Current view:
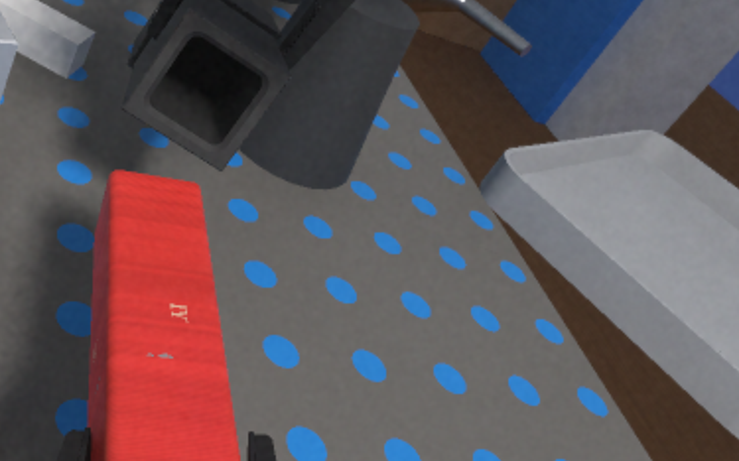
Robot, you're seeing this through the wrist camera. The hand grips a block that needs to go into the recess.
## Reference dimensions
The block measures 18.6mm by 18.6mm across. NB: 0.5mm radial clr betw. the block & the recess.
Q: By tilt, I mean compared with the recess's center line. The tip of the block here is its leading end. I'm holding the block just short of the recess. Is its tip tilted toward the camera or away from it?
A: Toward the camera.
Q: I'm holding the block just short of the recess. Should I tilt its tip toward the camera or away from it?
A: Away from the camera.
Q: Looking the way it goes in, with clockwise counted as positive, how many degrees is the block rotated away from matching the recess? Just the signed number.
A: -20
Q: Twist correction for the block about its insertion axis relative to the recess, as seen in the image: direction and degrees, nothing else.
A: clockwise 20°
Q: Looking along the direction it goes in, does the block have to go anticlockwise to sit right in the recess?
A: No
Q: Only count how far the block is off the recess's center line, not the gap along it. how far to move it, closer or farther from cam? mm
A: closer, 19.1 mm
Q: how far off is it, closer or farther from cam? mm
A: farther, 19.1 mm
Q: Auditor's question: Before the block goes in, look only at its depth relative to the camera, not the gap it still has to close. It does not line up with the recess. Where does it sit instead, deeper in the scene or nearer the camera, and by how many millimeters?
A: Deeper in the scene, 19.1 mm
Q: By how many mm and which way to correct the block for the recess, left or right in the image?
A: 11.2 mm right
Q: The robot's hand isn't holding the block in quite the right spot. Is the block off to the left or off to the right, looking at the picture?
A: It's off to the left.
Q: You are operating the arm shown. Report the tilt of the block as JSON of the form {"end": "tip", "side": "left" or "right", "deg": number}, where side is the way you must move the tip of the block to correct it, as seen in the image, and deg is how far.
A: {"end": "tip", "side": "right", "deg": 5}
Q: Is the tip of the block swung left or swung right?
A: It's swung left.
